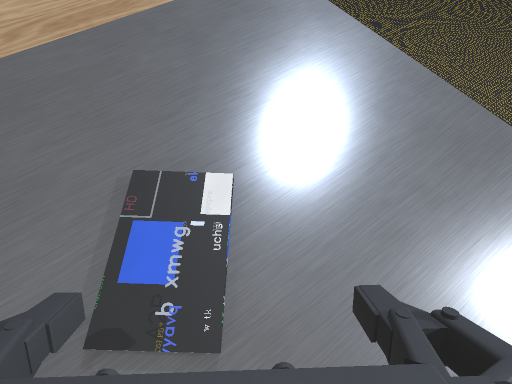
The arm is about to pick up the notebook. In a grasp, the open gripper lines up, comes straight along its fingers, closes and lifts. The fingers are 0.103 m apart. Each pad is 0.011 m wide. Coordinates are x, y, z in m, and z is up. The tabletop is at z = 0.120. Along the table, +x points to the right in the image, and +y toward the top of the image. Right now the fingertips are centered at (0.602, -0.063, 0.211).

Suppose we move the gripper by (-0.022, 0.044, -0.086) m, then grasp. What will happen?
A finger hits the notebook on the way in.

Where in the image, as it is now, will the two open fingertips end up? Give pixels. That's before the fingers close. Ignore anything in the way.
(132, 252) and (273, 250)

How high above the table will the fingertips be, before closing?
0.005 m

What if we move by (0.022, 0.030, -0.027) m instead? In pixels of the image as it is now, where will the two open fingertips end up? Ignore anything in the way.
(171, 249) and (366, 245)

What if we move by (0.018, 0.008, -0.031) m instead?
(158, 293) and (364, 288)

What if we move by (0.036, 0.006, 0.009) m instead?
(177, 283) and (453, 277)

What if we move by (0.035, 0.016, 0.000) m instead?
(181, 264) and (428, 258)

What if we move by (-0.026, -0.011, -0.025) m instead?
(47, 338) and (280, 331)

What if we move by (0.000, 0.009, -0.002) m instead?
(93, 281) and (347, 275)

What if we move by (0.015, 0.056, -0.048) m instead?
(174, 217) and (336, 215)

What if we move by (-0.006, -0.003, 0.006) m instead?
(54, 313) and (342, 305)
